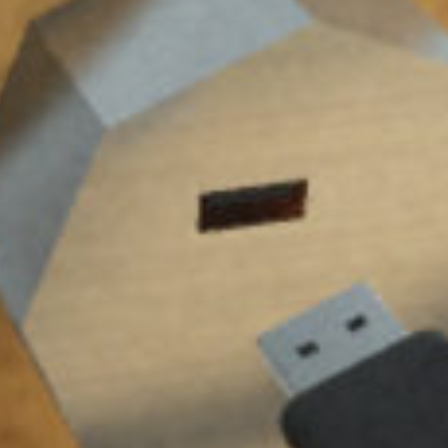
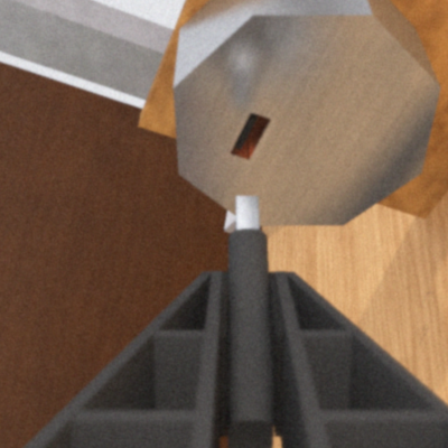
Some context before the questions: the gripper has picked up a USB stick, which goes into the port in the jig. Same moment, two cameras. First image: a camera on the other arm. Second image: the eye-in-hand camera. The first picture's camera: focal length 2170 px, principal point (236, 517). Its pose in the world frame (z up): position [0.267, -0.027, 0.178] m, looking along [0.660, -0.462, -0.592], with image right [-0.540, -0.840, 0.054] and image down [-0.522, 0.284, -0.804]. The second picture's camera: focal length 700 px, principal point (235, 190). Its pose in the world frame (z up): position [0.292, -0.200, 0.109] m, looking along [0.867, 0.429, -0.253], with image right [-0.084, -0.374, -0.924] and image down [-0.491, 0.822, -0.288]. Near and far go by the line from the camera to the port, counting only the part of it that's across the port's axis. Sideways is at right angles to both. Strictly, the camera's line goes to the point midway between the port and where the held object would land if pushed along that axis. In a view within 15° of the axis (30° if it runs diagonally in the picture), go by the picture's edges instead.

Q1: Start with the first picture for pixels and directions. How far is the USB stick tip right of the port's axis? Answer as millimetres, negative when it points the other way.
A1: -2.3
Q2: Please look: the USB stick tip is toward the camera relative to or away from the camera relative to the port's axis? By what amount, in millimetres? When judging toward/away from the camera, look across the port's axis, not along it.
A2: toward, 1.8 mm
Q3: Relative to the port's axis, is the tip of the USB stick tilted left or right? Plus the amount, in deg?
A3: 0°
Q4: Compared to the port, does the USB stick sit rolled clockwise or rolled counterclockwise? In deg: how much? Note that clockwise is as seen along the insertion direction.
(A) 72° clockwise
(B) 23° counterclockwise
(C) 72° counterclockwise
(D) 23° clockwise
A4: B
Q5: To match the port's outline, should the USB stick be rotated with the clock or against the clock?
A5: with
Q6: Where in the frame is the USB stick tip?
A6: (315, 324)
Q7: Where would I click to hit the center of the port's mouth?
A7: (252, 206)
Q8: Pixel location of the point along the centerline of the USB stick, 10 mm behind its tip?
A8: (357, 377)
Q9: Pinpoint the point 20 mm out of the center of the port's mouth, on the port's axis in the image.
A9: (326, 300)
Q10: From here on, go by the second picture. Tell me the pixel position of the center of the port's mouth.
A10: (250, 136)
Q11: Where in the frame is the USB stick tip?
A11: (246, 217)
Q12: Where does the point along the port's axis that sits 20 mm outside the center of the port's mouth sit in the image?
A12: (252, 194)
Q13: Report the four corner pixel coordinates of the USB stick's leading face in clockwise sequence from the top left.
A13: (235, 195), (258, 195), (257, 239), (235, 239)
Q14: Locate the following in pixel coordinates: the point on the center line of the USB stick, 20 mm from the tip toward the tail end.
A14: (248, 293)
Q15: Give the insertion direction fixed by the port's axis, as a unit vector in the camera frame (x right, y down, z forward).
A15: [-0.01, -0.65, 0.76]
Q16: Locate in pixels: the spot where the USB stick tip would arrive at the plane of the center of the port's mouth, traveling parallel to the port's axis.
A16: (244, 146)
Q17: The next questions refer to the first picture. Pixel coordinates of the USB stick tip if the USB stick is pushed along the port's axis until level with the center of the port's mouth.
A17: (226, 208)
